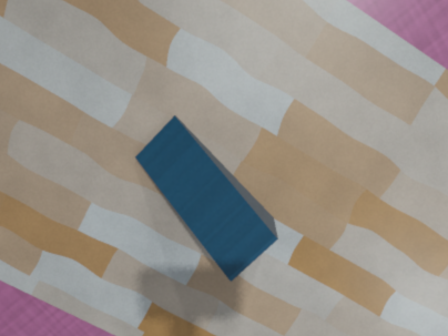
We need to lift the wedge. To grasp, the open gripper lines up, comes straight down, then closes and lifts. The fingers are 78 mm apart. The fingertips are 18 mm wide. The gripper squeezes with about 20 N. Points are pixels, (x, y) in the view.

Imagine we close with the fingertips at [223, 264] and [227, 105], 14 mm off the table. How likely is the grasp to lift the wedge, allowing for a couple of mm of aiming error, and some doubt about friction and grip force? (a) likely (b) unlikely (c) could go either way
c
